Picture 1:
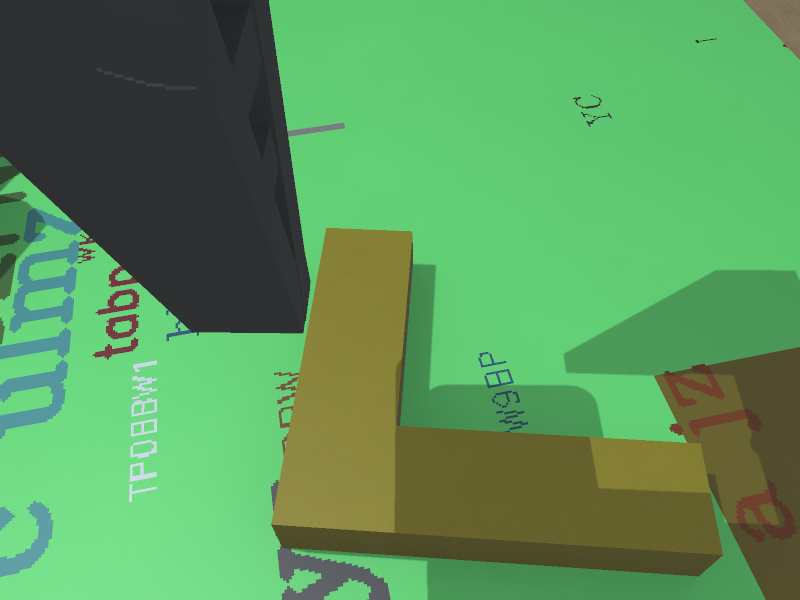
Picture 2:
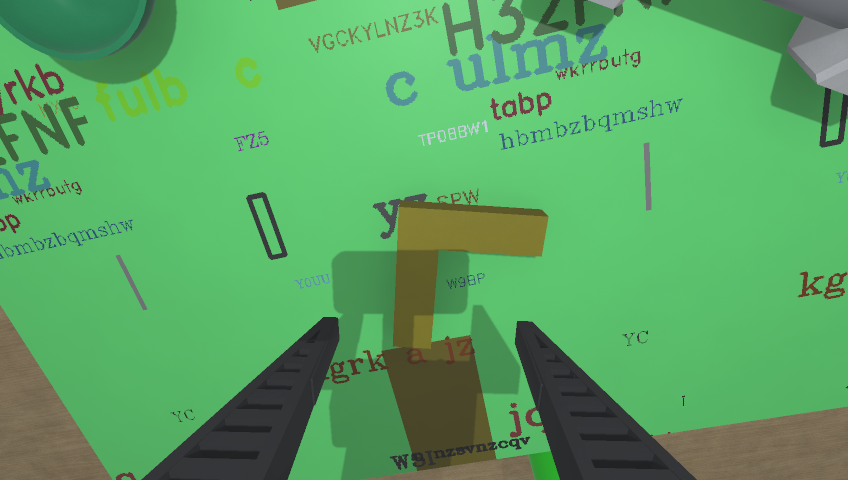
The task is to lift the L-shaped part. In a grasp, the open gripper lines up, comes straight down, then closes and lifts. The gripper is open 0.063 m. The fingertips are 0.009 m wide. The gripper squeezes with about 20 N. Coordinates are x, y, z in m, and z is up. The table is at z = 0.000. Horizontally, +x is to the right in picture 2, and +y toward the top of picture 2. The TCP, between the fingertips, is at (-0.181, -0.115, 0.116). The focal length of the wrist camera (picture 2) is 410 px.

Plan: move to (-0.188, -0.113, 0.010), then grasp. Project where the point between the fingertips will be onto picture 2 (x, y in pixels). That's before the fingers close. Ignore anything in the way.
(416, 231)

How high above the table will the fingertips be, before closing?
0.010 m

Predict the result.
A finger hits the L-shaped part on the way in.

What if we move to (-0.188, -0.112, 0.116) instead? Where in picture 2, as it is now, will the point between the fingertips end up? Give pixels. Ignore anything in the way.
(405, 323)

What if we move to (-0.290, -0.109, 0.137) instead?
(72, 348)

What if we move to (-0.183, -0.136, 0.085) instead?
(423, 333)

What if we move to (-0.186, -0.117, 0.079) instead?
(415, 288)
